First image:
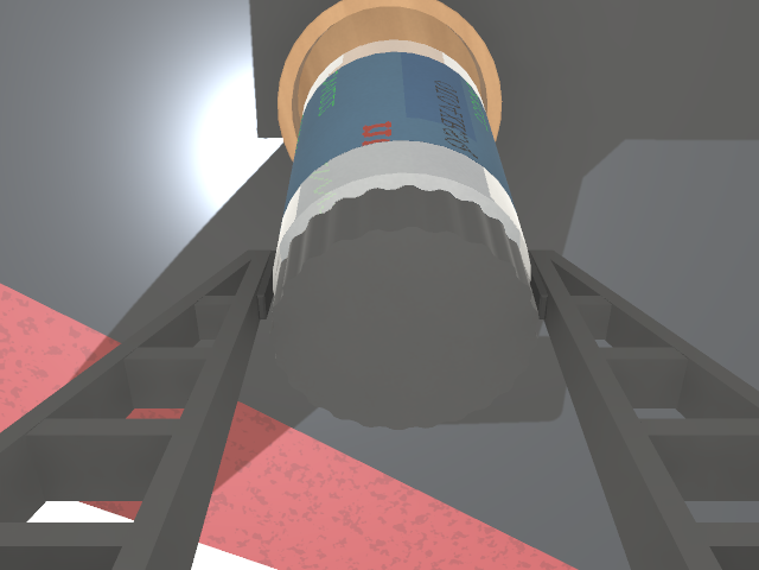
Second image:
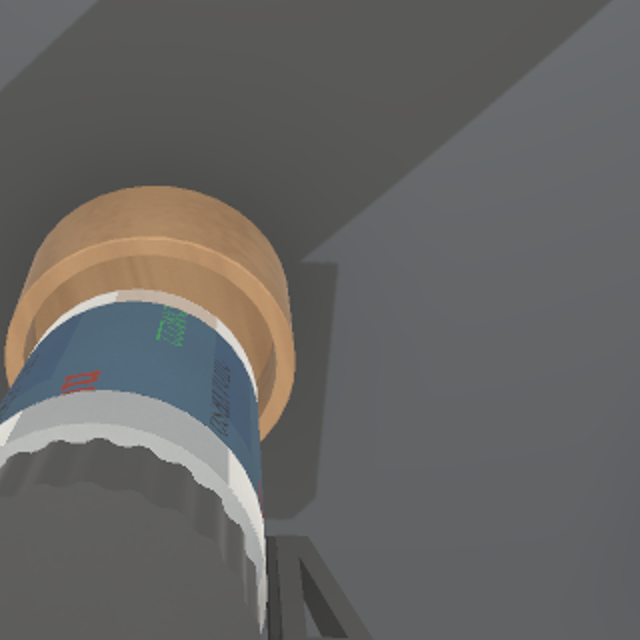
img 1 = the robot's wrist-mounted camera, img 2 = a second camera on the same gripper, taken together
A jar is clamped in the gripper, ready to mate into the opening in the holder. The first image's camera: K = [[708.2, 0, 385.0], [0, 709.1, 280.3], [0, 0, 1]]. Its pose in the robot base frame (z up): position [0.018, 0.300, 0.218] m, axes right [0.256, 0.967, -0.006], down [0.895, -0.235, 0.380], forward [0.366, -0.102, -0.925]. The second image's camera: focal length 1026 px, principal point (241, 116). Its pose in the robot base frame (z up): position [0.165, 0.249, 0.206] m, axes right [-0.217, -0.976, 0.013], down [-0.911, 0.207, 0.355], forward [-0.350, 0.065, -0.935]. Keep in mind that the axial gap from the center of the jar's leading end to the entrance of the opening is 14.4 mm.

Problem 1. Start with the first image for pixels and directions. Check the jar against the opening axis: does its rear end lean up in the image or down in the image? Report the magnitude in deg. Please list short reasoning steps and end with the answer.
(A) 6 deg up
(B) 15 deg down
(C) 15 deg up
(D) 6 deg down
Leading end at (393, 128)
50 mm back along its center line: (399, 239)
If it were straight, that would be at (394, 177)
The difference has a component of 64.4 px down in the image
At about 5.06 px/mm, that's 64.4 / 5.06 = 12.7 mm
Its rear end leans asin(12.7 / 50) = 15° that way, so its leading end points up in the image
Answer: B

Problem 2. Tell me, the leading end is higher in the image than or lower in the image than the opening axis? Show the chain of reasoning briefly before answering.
Leading end at (393, 128), opening at (389, 111)
Gap along the axis ≈ 14.4 mm
Pushed straight in, it lands at (393, 118)
Its miss has a component of 7.5 px down in the image
Scale that way ≈ 3.76 px/mm
Offset = 7.5 / 3.76 = 2.0 mm
Answer: Lower

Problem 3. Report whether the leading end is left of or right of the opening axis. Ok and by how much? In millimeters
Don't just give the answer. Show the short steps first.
Leading end at (393, 128), opening at (389, 111)
Gap along the axis ≈ 14.4 mm
Pushed straight in, it lands at (393, 118)
Its miss has a component of 3.7 px right
Scale that way ≈ 3.71 px/mm
Offset = 3.7 / 3.71 = 1.0 mm
Answer: 1.0 mm right

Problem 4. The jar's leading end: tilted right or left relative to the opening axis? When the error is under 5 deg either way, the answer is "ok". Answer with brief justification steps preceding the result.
Leading end at (393, 128)
50 mm back along its center line: (399, 239)
If it were straight, that would be at (394, 177)
The difference has a component of 5.0 px right
At about 5.24 px/mm, that's 5.0 / 5.24 = 1.0 mm
Its rear end leans asin(1.0 / 50) = 1° that way, so its leading end points left
Answer: ok
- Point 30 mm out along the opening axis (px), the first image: (389, 131)
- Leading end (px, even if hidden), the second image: (140, 401)
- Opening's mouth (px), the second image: (150, 366)
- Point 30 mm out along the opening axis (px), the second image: (138, 463)
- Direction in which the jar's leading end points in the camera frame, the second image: [0.00, -0.11, 0.99]
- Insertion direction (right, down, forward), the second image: [-0.01, -0.36, 0.93]
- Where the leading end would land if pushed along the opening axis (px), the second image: (145, 358)

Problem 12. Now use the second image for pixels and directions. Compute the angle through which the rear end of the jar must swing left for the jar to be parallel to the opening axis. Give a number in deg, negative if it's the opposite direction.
-3
